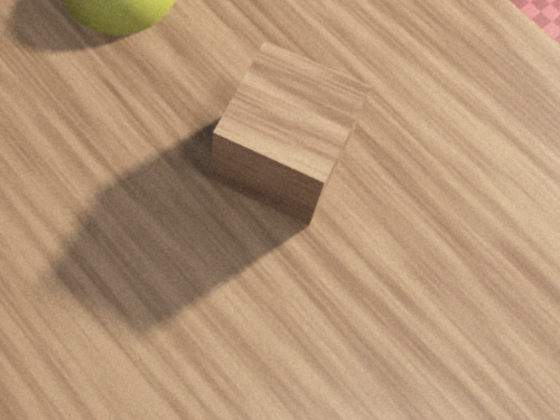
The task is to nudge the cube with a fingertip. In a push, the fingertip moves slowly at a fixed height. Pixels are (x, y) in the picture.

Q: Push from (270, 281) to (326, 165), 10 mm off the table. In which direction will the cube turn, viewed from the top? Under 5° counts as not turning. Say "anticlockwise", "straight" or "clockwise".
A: anticlockwise
